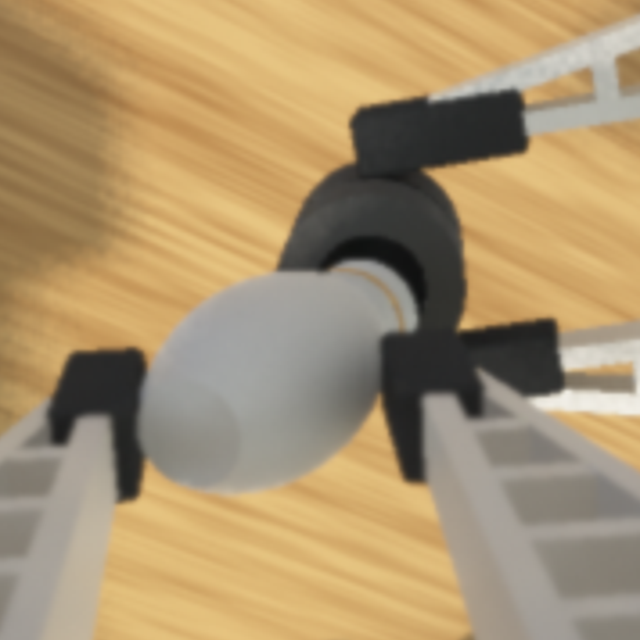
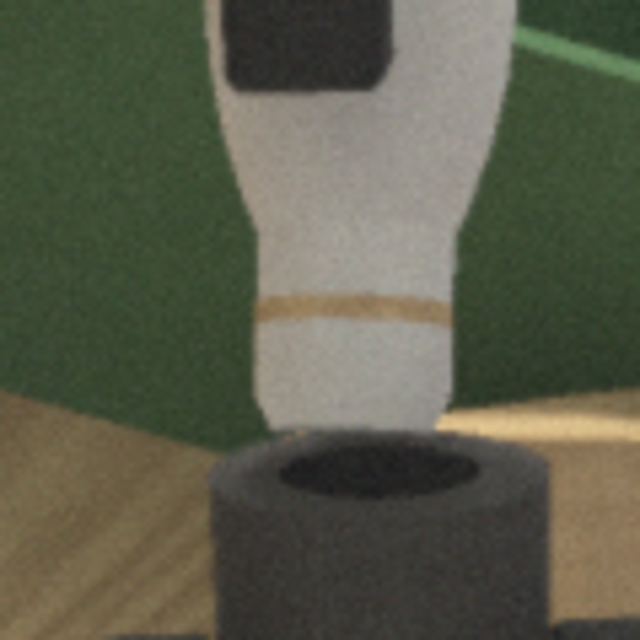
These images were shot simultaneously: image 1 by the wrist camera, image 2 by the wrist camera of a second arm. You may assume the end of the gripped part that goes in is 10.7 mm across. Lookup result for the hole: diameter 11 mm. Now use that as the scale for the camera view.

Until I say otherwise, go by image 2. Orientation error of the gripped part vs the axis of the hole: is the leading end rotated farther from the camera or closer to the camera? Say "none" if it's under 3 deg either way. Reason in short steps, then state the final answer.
If it were straight, the gripped part would be seen about 76° from end-on
It's seen about 93° from end-on
Its rear end leans 93 - 76 = 17° farther from the camera, so its leading end points closer to the camera
So: Closer
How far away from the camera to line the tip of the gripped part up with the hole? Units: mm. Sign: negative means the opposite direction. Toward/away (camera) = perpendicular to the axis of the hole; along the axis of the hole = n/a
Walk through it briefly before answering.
Image 2: leading end at (352, 432), hole at (379, 470)
Image 1: leading end at (370, 310), hole at (369, 290)
Let g be the gap along the axis, d the offset away from image 2's camera, and s the offset to the right in image 2
s ≈ -1.4 mm
In image 2 it looks 2.1 mm out along the axis: 0.96 g + 0.26 d = 2.1
In image 1 it looks 0.3 mm across the axis (right is positive): -0.95 d - 0.32 s = 0.3
Solving: g = 2.1 mm, d = 0.2 mm
So: -0.2
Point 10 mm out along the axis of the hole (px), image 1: (366, 315)
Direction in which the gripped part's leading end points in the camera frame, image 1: [0.38, -0.26, 0.89]
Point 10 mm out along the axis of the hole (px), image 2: (374, 291)
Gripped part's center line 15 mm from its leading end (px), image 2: (357, 157)
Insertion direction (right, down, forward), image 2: [0.02, 0.94, 0.35]
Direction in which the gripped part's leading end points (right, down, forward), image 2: [-0.02, 1.00, 0.06]
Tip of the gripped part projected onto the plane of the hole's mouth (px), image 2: (353, 470)
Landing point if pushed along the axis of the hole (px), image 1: (370, 304)
